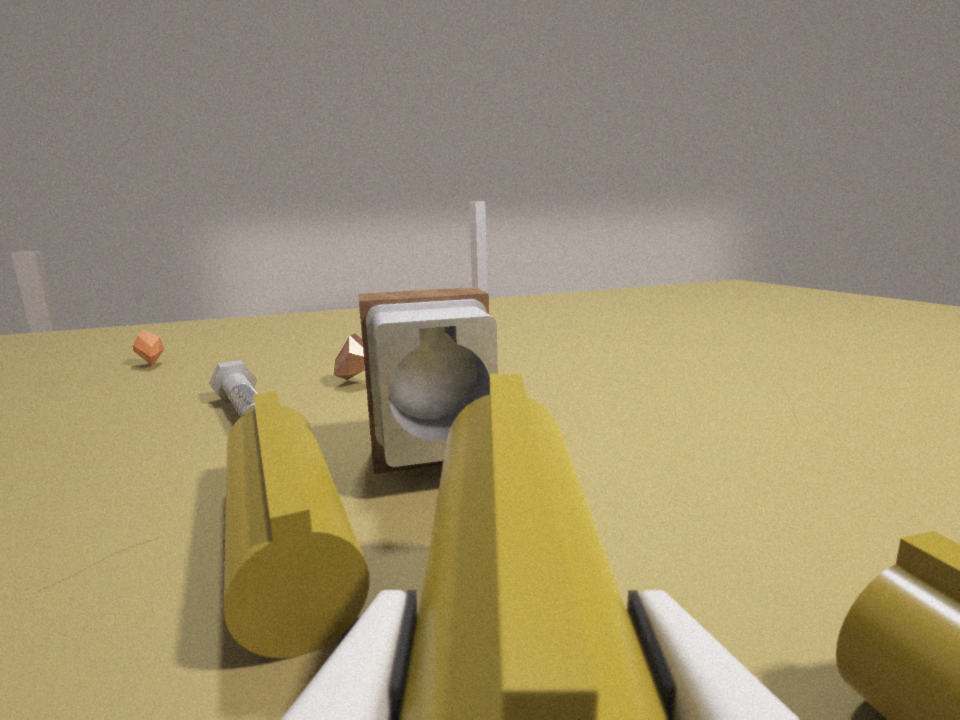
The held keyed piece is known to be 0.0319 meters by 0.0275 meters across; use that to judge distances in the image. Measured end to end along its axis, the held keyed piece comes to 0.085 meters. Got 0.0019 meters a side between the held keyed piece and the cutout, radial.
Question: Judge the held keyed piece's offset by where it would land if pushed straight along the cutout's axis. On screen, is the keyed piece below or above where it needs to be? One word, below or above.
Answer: below
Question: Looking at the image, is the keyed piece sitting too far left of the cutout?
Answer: No
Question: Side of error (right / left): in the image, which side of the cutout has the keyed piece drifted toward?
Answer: Right
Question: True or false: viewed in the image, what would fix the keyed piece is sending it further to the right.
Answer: False
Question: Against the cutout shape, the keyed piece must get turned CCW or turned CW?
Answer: CCW
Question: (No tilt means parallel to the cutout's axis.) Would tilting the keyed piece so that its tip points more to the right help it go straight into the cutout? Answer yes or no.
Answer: no
